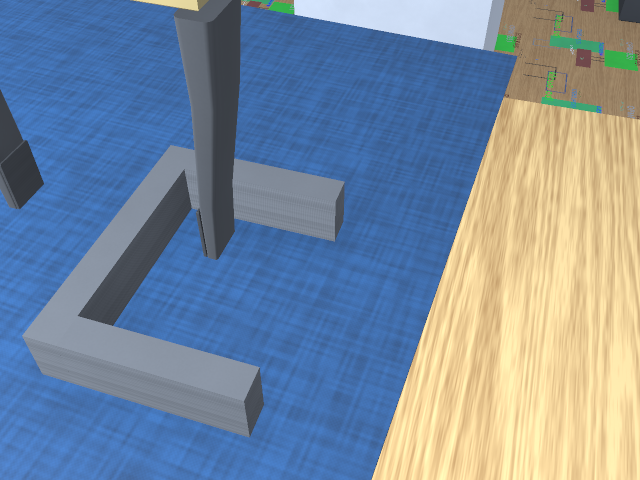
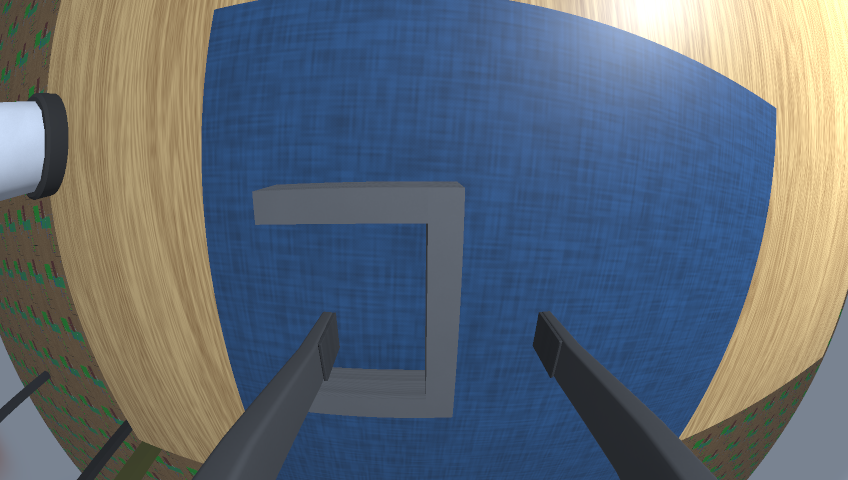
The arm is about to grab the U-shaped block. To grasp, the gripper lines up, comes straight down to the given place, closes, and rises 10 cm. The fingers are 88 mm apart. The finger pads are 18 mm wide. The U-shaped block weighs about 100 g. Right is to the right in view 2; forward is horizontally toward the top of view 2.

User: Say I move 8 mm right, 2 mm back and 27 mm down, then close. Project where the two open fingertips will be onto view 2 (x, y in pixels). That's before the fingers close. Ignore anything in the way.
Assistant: [365, 307] and [533, 306]

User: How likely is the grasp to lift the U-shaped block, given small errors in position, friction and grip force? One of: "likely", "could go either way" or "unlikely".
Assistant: likely

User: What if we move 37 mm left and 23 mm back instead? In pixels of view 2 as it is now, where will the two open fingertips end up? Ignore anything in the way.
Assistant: [271, 365] and [451, 374]

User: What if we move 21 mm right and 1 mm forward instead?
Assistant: [384, 329] and [575, 324]

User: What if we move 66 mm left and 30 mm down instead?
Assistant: [240, 295] and [393, 303]

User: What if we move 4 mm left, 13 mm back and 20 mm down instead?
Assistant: [341, 330] and [512, 330]
